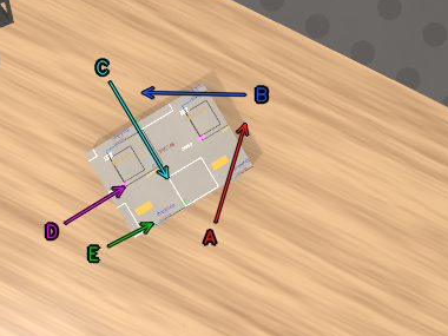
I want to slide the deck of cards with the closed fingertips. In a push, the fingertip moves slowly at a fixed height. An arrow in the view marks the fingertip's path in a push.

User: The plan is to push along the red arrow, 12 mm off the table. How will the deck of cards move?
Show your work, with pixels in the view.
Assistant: The push goes from (215, 221) to (245, 124).
In the view, it goes mostly up.
The center of mass is at (169, 160).
The push's line passes right of the center of mass.
Pushing up, right of the center of mass, turns it counterclockwise.
Answer: It slides, and turns counterclockwise by about 25° (seen from above).
